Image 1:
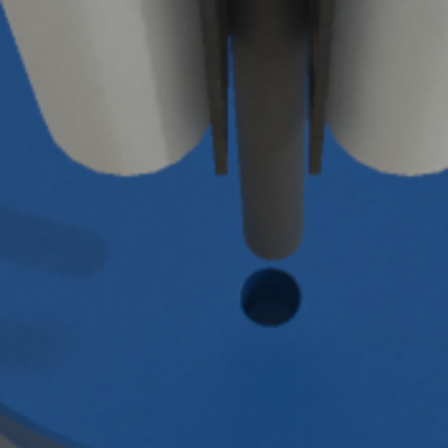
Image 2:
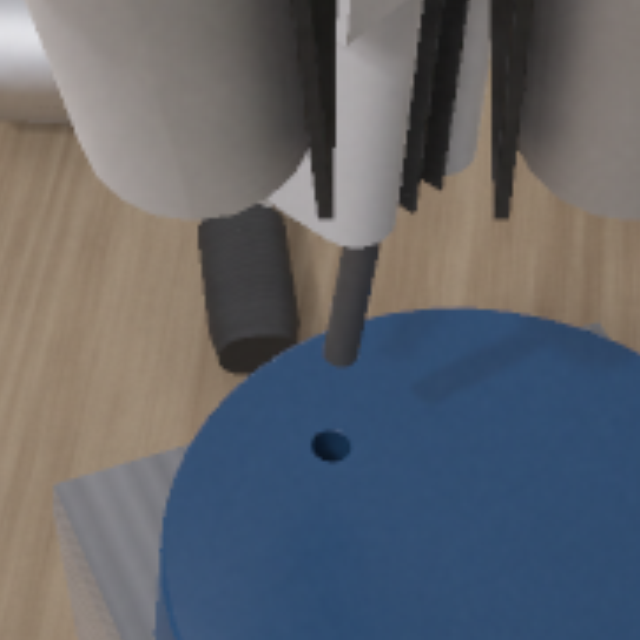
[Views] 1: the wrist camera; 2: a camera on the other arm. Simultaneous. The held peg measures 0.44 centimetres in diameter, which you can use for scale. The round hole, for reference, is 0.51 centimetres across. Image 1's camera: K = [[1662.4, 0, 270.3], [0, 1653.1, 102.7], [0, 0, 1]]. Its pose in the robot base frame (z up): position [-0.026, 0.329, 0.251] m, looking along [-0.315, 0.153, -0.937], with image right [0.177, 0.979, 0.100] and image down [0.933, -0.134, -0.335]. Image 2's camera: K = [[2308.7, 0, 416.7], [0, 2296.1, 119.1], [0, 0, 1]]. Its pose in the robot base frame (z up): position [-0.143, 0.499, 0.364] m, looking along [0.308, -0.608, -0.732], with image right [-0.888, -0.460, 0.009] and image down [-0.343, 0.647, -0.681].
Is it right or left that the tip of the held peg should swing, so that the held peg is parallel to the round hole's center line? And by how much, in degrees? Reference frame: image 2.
Right, 2 degrees
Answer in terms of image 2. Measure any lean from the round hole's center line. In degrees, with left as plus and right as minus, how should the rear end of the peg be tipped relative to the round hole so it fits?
+2°
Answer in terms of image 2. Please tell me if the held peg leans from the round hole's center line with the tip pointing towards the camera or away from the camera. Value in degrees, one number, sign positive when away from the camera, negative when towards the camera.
1
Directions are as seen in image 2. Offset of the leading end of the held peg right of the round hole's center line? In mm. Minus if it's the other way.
-0.6
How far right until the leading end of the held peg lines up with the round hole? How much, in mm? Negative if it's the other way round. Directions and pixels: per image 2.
0.6
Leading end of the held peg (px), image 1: x=273, y=232
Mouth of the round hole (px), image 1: x=270, y=296
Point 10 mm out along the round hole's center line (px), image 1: x=269, y=261
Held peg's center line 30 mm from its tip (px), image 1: x=269, y=54
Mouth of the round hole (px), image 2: x=331, y=445
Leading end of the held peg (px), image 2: x=340, y=353
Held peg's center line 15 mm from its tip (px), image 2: x=355, y=276
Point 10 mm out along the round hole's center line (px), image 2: x=338, y=397
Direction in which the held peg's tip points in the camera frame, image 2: [-0.14, 0.70, 0.70]
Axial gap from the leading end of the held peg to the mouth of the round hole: 18.8 mm
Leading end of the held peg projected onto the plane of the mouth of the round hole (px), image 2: x=327, y=445
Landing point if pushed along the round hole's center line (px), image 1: x=273, y=301
